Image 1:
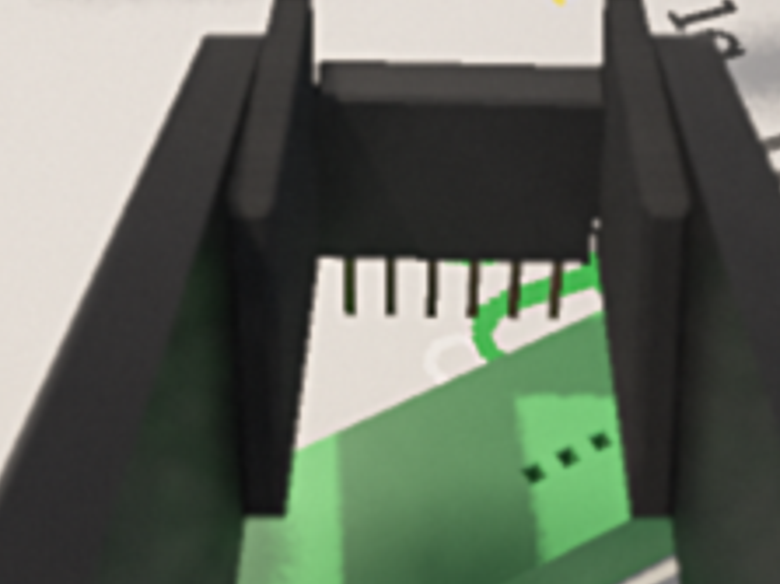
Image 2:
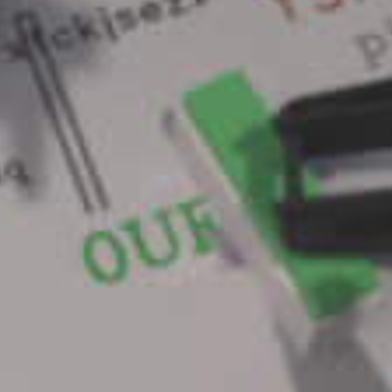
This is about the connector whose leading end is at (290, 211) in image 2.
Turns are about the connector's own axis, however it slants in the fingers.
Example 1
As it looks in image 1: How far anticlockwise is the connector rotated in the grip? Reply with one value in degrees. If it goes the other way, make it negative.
+0.1
